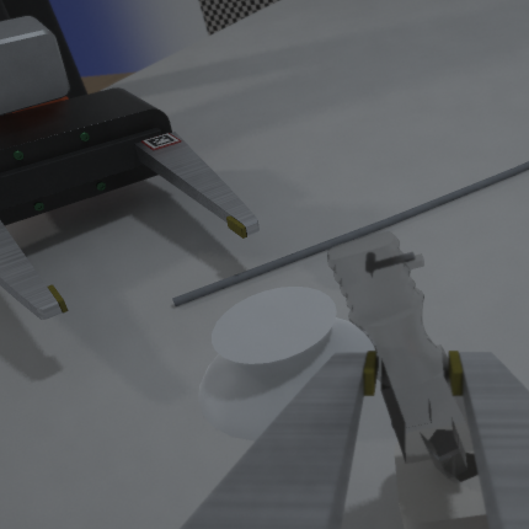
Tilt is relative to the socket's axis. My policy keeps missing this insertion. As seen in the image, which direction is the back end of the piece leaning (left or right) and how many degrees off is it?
Left, 10 degrees
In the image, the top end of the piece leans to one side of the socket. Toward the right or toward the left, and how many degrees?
Toward the left, 10°
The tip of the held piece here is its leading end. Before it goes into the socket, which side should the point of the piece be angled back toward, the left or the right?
It should be angled back toward the left.
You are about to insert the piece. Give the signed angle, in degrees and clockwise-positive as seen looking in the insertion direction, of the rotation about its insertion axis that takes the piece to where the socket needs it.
-5°
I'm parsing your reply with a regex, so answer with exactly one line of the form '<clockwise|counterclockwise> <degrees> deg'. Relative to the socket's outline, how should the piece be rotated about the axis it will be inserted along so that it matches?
counterclockwise 5 deg
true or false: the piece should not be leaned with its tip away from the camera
true
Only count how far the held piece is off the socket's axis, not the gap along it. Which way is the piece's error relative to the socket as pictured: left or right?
Left
